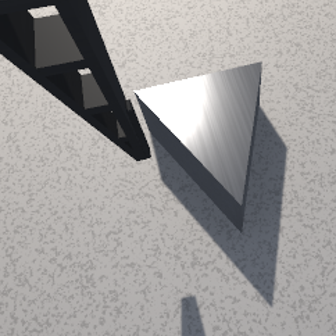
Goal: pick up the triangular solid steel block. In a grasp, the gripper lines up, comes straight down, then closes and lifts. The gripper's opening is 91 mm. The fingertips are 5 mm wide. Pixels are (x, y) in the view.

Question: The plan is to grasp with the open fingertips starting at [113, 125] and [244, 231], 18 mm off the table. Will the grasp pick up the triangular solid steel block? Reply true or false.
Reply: false
